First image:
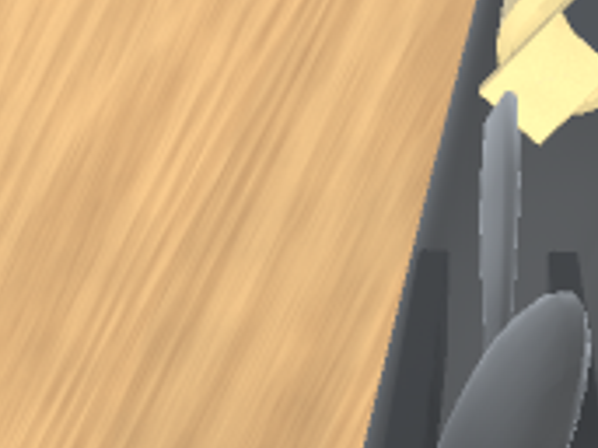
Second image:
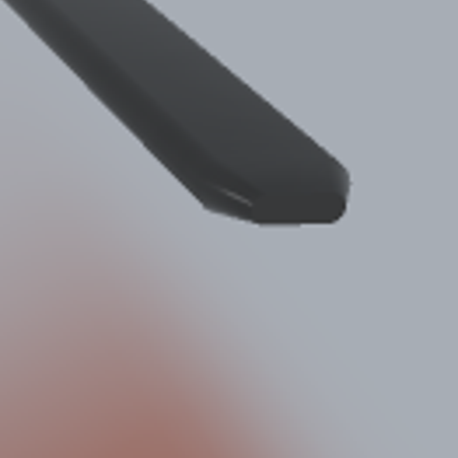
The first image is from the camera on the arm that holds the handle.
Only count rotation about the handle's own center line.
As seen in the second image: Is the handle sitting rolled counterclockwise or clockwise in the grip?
counterclockwise

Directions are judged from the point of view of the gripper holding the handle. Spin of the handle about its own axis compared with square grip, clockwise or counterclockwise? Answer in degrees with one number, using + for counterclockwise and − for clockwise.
-32

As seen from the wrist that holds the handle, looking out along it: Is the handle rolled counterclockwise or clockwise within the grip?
clockwise

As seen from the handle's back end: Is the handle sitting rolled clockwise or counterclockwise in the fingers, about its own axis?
clockwise
